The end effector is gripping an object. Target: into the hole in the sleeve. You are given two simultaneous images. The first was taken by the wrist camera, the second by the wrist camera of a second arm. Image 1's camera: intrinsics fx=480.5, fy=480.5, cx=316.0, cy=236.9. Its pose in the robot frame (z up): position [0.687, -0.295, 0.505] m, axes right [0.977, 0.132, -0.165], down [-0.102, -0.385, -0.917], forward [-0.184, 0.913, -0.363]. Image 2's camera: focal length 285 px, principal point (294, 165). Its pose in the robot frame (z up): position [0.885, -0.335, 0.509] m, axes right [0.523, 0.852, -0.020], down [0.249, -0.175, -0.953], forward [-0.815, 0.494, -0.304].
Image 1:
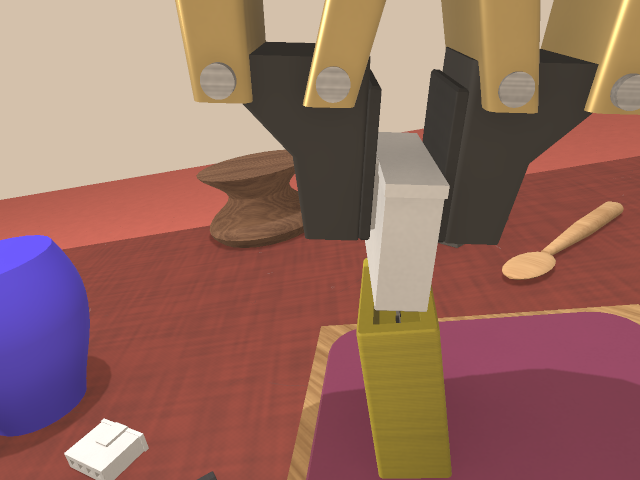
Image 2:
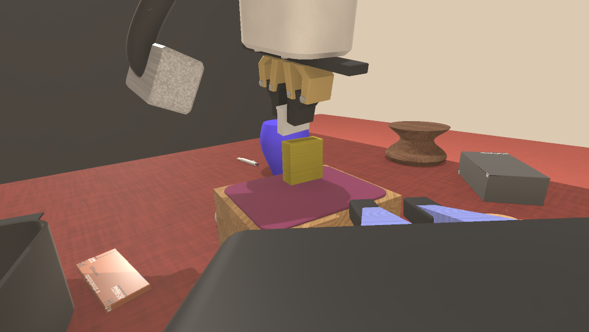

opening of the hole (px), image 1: (395, 287)
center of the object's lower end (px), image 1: (391, 269)
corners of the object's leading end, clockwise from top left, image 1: (364, 236), (403, 237), (426, 313), (374, 311)
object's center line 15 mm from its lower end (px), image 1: (399, 195)
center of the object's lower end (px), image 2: (293, 131)
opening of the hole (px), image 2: (302, 139)
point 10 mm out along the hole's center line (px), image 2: (302, 128)
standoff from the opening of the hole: 8.7 mm
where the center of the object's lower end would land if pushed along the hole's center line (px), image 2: (293, 141)
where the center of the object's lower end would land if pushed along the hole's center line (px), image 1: (396, 309)
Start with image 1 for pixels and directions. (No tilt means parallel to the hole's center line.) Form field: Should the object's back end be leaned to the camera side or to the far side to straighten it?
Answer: The back end should be leaned 5° to the far side.
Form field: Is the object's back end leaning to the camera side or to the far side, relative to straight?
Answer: The back end leans 5° to the camera side.
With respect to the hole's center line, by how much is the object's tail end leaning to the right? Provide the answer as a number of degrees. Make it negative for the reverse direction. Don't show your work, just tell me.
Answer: 11
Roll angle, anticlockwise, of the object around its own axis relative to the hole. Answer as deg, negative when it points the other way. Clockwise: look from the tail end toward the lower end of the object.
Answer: 6
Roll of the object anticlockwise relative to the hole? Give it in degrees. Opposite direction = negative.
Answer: 6
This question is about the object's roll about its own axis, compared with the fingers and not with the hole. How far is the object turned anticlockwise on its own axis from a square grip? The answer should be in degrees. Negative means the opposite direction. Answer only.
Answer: 0
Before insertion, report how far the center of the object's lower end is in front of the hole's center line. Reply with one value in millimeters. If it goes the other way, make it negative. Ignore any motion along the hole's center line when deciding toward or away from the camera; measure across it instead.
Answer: 8.9
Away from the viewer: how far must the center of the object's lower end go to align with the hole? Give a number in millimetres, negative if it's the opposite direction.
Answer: 8.9
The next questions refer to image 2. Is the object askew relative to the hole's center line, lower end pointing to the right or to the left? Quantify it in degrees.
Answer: left, 3 degrees
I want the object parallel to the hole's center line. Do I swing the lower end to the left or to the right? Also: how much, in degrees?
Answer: right, 3 degrees
